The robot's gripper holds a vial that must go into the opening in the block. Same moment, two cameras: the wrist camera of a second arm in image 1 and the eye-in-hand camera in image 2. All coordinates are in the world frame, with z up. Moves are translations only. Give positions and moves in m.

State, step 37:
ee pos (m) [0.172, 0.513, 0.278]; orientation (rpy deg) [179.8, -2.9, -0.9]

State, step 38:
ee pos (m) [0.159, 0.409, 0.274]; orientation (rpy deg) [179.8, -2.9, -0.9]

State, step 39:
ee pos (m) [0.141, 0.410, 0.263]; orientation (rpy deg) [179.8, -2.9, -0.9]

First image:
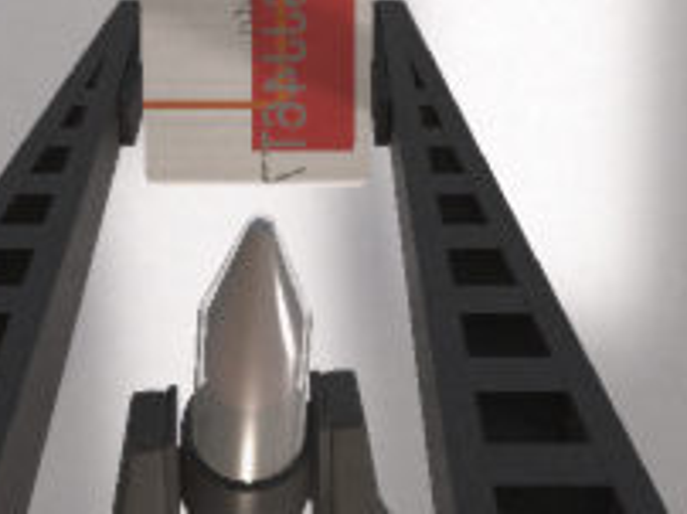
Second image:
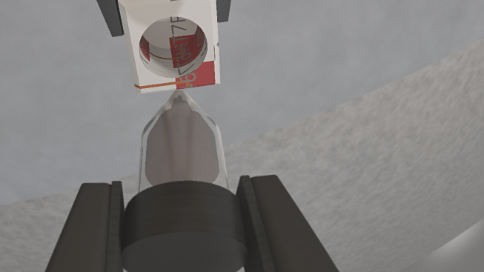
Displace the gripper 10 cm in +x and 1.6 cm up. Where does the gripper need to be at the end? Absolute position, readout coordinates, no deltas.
[0.241, 0.410, 0.279]
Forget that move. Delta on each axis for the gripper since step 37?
[-0.031, -0.103, -0.015]
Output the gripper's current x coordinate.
0.141 m
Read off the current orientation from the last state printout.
[179.8, -2.9, -0.9]
